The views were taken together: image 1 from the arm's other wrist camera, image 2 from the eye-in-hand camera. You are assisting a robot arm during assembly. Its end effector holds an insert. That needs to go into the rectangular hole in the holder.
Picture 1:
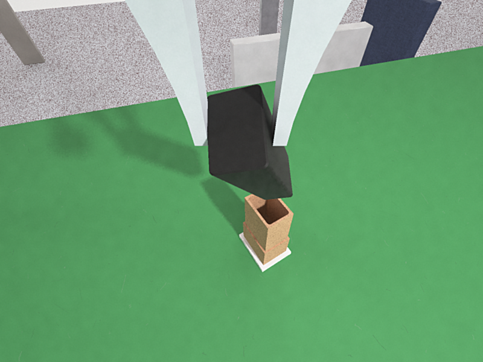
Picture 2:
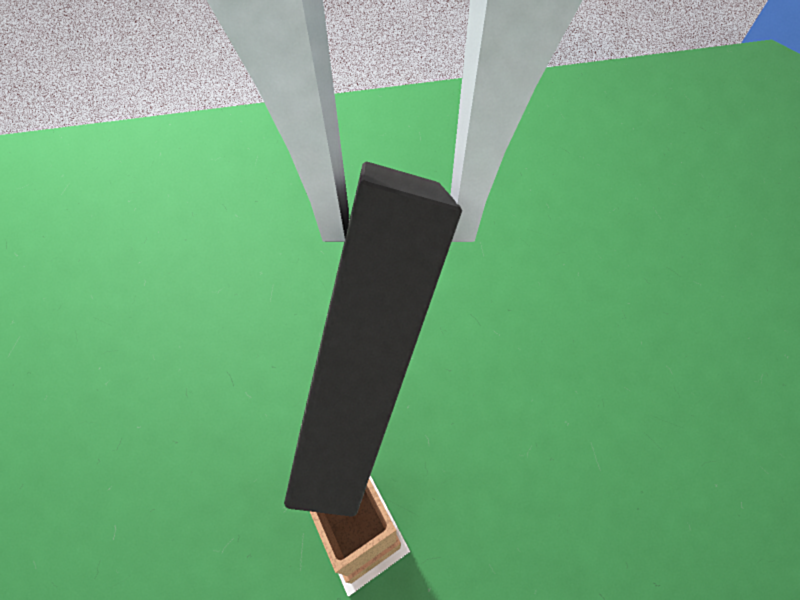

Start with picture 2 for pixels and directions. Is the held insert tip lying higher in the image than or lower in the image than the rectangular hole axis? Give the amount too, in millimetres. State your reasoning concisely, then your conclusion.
Tip at [325, 469], rectangular hole at [345, 505]
Gap along the axis ≈ 49.3 mm
Pushed straight in, it lands at [340, 495]
Its miss has a component of 10.0 px toward the top of the picture
Scale that way ≈ 2.36 px/mm
Offset = 10.0 / 2.36 = 4.2 mm
Final answer: 4.2 mm higher
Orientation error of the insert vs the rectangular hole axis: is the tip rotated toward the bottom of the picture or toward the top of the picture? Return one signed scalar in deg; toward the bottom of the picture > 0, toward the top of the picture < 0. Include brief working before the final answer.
Tip at [325, 469]
50 mm back along its center line: [356, 361]
If it were straight, that would be at [300, 424]
The difference has a component of 74.5 px toward the top of the picture
At about 3.17 px/mm, that's 74.5 / 3.17 = 23.5 mm
Its back end leans asin(23.5 / 50) = 28° that way, so its tip points toward the bottom of the picture
Final answer: 28
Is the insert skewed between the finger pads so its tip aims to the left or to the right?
left
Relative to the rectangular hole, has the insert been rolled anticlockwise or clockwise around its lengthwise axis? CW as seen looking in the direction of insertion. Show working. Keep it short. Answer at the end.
Across its tip, its midline runs from [294, 465] to [356, 473]
Matched to the rectangular hole, that would run from [296, 479] to [352, 460]
So it's rolled about 32° clockwise
Final answer: clockwise
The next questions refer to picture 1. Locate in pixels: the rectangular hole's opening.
[268, 205]
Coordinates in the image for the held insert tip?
[275, 177]
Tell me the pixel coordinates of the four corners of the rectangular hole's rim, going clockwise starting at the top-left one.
[247, 198], [268, 187], [290, 213], [268, 225]
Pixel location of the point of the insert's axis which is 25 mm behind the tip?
[270, 170]
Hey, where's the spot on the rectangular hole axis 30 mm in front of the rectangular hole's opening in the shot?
[270, 187]
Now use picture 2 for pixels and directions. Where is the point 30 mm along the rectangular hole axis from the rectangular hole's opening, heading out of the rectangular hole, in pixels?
[337, 492]
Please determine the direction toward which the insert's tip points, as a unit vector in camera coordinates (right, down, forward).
[-0.28, 0.88, 0.39]
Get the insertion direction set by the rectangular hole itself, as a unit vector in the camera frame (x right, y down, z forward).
[-0.02, 0.60, 0.80]
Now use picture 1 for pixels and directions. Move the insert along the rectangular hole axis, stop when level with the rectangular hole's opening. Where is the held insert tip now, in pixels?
[271, 209]
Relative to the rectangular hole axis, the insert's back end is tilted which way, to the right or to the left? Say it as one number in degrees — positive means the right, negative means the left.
-10
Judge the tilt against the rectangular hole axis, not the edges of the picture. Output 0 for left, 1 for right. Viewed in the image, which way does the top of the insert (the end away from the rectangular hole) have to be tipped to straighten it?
1
